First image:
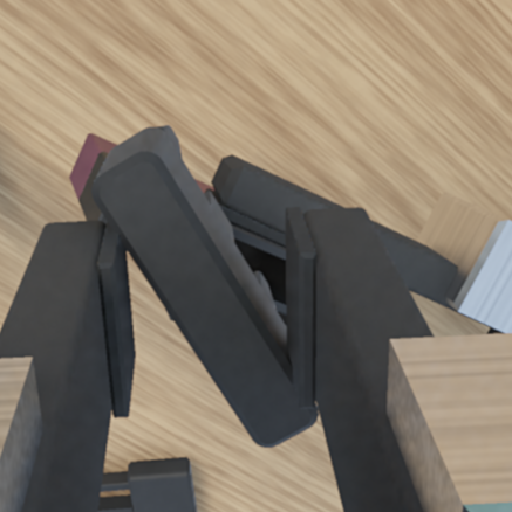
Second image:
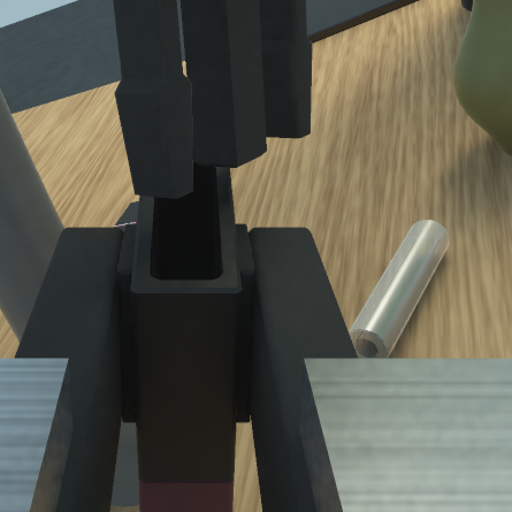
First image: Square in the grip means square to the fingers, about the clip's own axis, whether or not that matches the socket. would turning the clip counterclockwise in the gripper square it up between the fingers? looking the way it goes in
no

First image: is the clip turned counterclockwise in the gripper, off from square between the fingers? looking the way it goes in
yes

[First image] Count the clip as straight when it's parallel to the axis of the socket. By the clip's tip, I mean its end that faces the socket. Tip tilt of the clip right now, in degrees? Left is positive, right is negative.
-11.9°

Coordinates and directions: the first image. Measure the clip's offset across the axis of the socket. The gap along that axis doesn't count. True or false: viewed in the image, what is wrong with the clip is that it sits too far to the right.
False

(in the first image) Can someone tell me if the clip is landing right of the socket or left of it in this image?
It's landing left of it.

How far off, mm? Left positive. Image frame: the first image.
2.1 mm

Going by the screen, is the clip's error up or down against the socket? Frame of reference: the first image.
The error is up on the screen.

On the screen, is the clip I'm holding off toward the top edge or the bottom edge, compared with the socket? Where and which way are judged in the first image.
top

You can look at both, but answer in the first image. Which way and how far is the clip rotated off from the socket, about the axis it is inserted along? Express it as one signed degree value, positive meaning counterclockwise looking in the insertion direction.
-32.9°

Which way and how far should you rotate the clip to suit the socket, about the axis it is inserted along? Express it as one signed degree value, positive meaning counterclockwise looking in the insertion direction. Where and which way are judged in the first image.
+32.9°
